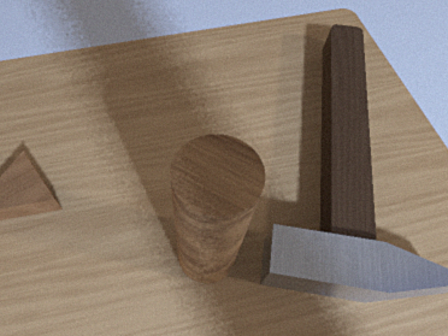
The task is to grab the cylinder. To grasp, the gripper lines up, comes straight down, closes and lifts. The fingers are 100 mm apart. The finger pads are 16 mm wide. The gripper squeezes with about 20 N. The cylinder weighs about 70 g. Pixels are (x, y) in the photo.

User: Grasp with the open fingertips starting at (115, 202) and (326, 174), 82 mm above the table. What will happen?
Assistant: It's held firmly, and lifts cleanly.
